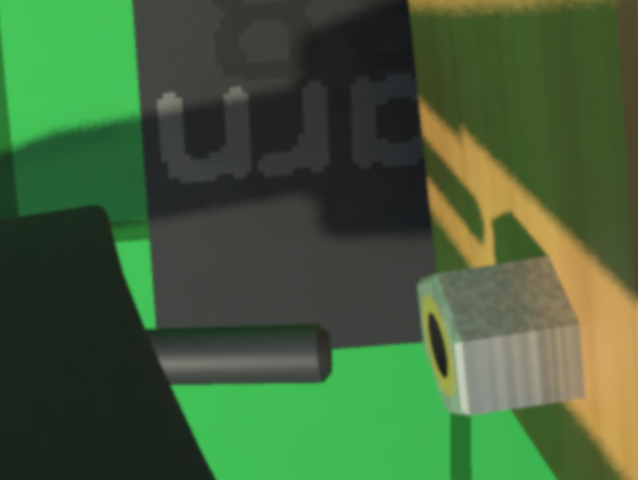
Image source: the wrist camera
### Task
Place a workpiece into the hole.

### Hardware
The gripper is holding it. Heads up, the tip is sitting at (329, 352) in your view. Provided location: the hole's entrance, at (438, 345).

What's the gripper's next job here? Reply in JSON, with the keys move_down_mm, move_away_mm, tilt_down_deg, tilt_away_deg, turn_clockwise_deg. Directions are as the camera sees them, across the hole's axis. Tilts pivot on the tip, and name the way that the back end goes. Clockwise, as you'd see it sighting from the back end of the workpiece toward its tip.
{"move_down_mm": 0.6, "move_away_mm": 0.3, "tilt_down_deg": 7, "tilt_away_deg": -15, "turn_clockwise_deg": 0}
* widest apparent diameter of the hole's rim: 68 px
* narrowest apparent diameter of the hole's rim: 14 px
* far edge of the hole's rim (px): (431, 346)
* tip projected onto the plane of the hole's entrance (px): (437, 336)
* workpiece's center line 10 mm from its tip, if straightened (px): (186, 374)
